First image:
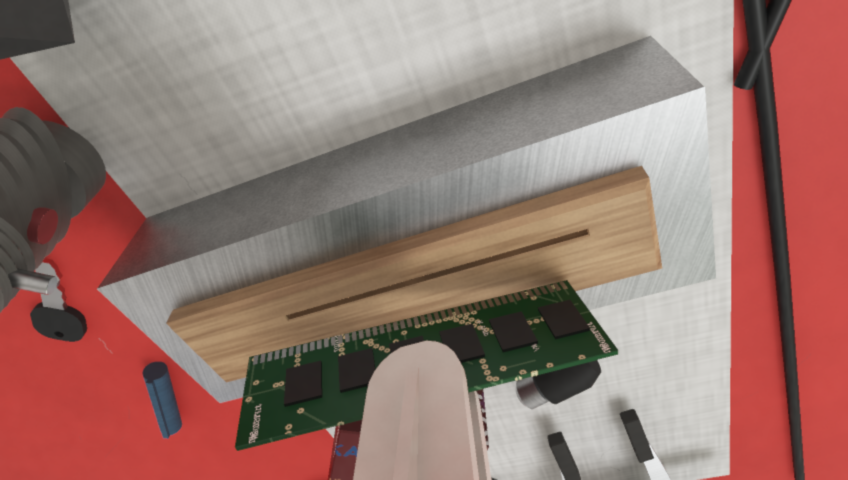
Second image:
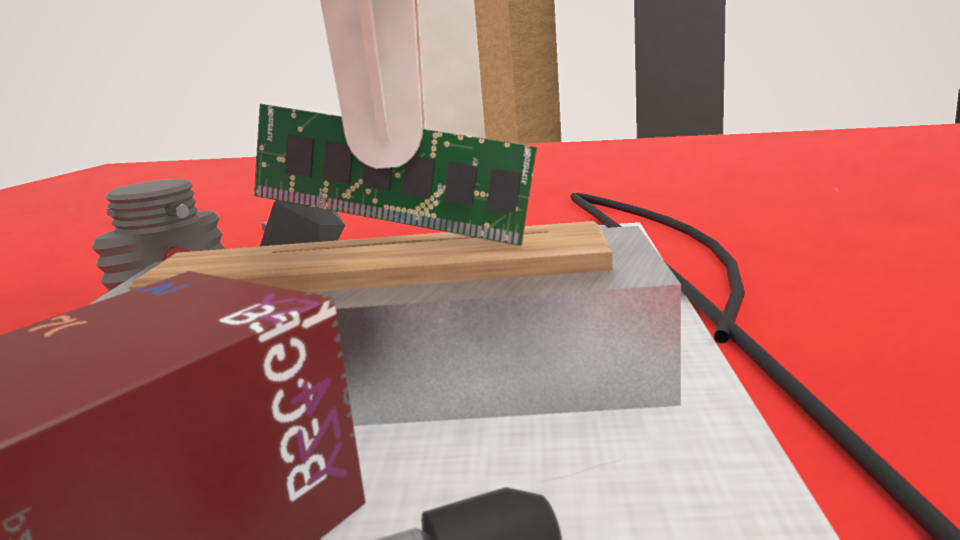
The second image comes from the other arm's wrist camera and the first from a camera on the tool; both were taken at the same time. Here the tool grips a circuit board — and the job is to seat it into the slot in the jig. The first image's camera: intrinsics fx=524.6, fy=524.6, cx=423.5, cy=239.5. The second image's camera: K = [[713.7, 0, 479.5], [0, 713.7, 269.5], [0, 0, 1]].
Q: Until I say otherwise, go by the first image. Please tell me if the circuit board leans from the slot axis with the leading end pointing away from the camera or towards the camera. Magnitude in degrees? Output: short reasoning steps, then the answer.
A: If it were straight, the circuit board would be seen about 47° from end-on
It's seen about 39° from end-on
Its rear end leans 47 - 39 = 8° towards the camera, so its leading end points away from the camera
So: Away, 8°
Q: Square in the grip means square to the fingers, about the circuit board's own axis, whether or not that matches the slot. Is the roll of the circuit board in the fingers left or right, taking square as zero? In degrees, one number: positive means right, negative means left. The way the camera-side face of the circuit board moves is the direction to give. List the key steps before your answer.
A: Across its leading end, its midline runs from (258, 356) to (559, 283)
Square in the fingers, that would run from (273, 380) to (554, 255)
So it's rolled about 13° right
So: 13
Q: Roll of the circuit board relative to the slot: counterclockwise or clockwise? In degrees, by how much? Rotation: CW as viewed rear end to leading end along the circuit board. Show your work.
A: Across its leading end, its midline runs from (258, 356) to (559, 283)
Matched to the slot, that would run from (273, 380) to (554, 256)
So it's rolled about 13° clockwise
So: Clockwise, 13°
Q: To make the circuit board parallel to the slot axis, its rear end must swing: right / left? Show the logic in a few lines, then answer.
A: Leading end at (411, 319)
10 mm back along its center line: (417, 341)
If it were straight, that would be at (411, 346)
The difference has a component of 6.4 px right
At about 3.66 px/mm, that's 6.4 / 3.66 = 1.7 mm
Its rear end leans asin(1.7 / 10) = 10° that way, so its leading end points left
So: Left
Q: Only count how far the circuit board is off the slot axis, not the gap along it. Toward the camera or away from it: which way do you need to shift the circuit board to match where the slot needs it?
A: Toward
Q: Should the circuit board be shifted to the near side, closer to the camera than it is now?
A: Yes
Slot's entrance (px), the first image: (426, 278)
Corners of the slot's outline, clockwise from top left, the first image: (290, 314), (580, 231), (581, 237), (294, 319)
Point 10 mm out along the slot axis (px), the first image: (427, 302)
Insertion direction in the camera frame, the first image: [0.00, -0.62, 0.78]
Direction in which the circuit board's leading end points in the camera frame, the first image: [-0.17, -0.49, 0.85]
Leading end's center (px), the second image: (382, 219)
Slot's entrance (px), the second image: (408, 241)
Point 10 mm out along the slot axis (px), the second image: (404, 213)
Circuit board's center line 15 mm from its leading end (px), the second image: (387, 174)
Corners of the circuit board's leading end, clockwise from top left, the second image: (259, 197), (262, 196), (514, 243), (513, 244)
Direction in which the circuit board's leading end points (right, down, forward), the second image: [-0.14, 0.96, 0.23]
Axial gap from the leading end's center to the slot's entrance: 9.4 mm
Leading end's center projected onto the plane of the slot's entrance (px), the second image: (386, 247)
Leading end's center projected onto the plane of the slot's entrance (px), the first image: (412, 296)
